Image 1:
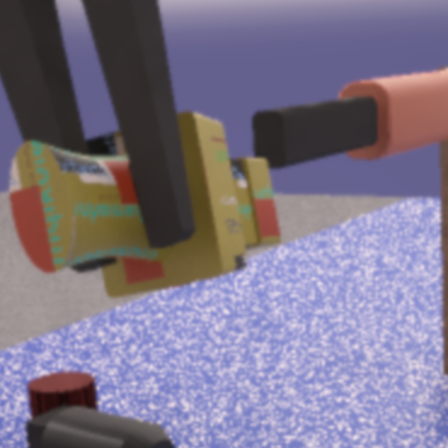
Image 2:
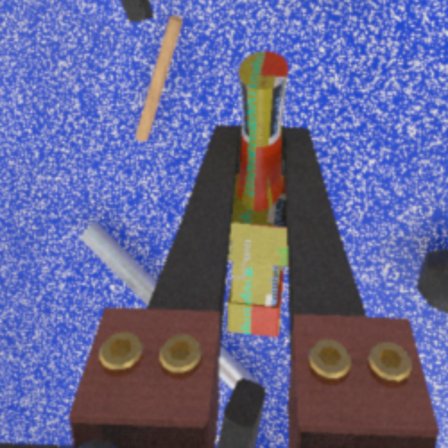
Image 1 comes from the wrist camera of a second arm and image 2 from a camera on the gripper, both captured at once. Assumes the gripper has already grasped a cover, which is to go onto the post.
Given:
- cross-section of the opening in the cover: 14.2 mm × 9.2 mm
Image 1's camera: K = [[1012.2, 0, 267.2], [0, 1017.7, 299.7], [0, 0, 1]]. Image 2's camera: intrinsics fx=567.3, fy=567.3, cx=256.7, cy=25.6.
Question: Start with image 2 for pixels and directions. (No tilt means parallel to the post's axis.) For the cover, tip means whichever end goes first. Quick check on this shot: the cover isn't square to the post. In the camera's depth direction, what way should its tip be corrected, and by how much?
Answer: Toward the camera, 7.9°
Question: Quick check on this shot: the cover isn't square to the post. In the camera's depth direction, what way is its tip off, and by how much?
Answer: Away from the camera, 7.9°
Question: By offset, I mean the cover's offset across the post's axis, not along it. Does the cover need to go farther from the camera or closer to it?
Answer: Closer to the camera, by 13.4 mm.
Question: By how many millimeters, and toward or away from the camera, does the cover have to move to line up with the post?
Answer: 13.4 mm toward the camera.
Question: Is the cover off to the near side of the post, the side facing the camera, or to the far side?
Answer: far
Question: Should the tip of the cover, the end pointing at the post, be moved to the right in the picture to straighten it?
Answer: No
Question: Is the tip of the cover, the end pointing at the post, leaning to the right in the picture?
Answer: Yes
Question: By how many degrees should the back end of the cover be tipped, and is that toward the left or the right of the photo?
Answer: 6.9°, toward the right.
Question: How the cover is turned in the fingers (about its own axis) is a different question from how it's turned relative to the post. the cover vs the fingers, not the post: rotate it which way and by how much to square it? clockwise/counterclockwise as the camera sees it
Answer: counterclockwise, 4.8°
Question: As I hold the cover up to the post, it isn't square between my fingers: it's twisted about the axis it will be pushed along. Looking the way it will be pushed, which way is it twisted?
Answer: Clockwise
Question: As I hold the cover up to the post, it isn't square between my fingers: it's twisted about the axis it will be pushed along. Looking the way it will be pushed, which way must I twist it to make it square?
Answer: Counterclockwise
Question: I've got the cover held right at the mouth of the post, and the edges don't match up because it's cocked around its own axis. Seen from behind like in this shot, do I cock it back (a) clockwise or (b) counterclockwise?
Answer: a
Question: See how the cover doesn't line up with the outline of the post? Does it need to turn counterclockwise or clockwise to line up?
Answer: clockwise
